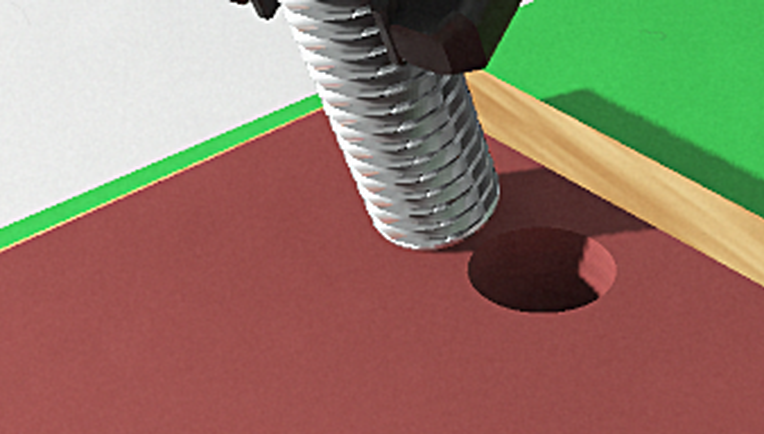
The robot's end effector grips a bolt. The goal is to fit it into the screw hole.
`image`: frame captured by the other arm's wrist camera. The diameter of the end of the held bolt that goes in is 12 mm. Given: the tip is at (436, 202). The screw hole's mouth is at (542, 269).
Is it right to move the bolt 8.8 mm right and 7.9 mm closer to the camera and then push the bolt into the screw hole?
No. Tilt the bolt's top 11° right and 13° farther from the camera, pivoting on its tip. Then make that move, and slide it straight in.
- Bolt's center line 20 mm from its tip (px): (370, 27)
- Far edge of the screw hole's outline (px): (538, 227)
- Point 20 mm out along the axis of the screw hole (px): (537, 58)
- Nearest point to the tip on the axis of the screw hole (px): (541, 252)
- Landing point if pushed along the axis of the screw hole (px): (438, 219)
